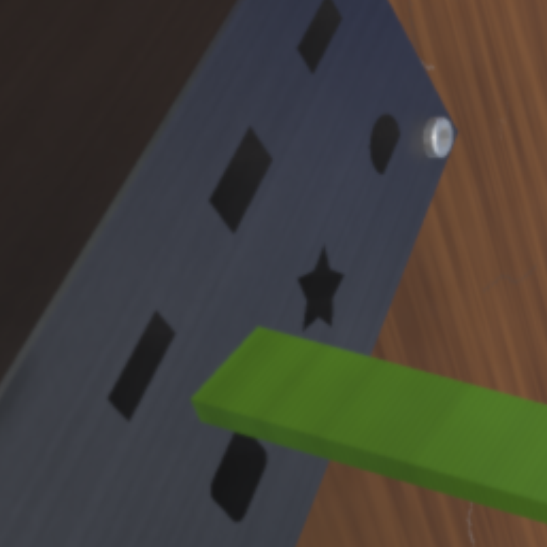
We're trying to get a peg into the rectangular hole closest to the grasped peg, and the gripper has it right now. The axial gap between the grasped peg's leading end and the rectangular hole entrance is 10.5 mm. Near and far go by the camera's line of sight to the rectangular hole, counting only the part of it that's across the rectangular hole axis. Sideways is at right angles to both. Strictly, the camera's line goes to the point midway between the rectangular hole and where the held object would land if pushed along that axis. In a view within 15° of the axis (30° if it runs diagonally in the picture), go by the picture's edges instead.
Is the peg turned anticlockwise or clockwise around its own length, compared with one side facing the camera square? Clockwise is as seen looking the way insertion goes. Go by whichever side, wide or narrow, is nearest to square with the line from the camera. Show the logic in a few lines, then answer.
Across its tip, its midline runs from [195, 410] to [262, 337]
Square to the camera, that would run from [206, 419] to [252, 327]
So it's rolled about 29° clockwise
Answer: clockwise
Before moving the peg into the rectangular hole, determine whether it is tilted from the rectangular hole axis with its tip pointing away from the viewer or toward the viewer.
away
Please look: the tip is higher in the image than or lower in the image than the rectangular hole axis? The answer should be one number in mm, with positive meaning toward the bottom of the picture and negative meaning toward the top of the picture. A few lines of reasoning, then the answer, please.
Tip at [230, 372], rectangular hole at [142, 364]
Gap along the axis ≈ 10.5 mm
Pushed straight in, it lands at [111, 381]
Its miss has a component of 14.4 px toward the bottom of the picture
Scale that way ≈ 12.54 px/mm
Offset = 14.4 / 12.54 = 1.1 mm
Answer: 1.1
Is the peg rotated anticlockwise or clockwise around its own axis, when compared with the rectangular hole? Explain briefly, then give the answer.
Across its tip, its midline runs from [195, 410] to [262, 337]
Matched to the rectangular hole, that would run from [197, 414] to [260, 333]
So it's rolled about 8° clockwise
Answer: clockwise
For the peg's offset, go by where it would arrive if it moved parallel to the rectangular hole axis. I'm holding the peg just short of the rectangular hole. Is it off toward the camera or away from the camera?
It's off toward the camera.
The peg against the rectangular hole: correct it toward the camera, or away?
away
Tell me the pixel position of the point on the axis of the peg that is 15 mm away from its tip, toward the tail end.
[379, 415]
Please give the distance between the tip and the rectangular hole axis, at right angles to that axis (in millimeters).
3.9
